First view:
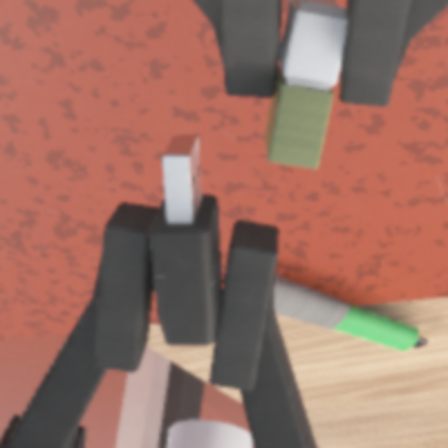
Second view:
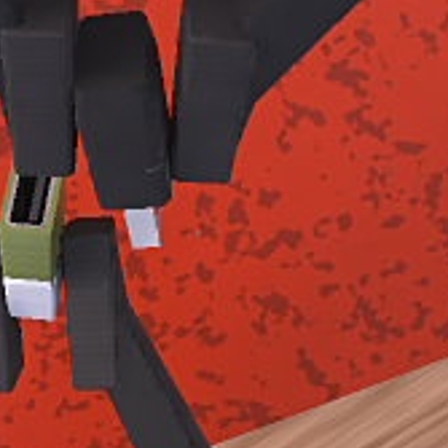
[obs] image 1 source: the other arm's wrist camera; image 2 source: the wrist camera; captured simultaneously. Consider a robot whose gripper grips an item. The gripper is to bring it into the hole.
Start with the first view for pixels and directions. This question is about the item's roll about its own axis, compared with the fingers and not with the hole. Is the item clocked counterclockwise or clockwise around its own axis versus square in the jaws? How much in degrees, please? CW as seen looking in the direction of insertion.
Clockwise, 0.1°
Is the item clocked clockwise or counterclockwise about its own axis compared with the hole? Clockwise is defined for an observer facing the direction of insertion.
Counterclockwise
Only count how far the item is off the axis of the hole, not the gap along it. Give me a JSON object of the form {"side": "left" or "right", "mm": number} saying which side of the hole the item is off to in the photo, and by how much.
{"side": "left", "mm": 18.5}
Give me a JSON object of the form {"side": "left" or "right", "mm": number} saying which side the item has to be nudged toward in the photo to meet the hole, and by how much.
{"side": "right", "mm": 18.5}
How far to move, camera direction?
4.0 mm away from the camera.
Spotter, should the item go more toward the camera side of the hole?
No
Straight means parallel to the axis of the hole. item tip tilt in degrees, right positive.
-10.8
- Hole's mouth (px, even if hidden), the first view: (289, 151)
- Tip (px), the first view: (180, 144)
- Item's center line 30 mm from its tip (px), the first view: (191, 302)
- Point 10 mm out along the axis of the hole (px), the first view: (279, 204)
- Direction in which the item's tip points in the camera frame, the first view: [0.01, -0.86, -0.52]
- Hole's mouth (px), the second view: (31, 193)
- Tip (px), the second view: (147, 217)
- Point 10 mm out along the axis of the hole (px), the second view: (28, 151)
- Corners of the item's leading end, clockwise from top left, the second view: (134, 189), (162, 188), (161, 247), (131, 249)
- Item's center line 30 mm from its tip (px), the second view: (116, 75)
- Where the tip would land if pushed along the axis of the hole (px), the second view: (147, 220)
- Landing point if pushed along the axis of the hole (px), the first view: (181, 140)
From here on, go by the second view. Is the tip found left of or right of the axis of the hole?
Right
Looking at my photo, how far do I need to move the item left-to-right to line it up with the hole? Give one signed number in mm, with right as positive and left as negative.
-18.1 mm
